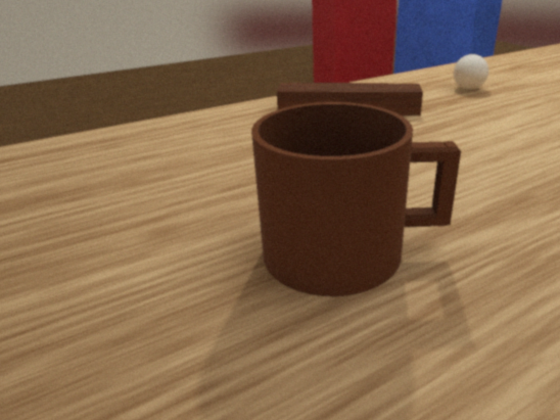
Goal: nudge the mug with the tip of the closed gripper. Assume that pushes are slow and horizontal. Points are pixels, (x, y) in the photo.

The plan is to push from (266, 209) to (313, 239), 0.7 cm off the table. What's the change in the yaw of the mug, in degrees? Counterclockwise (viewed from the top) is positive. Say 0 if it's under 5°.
11
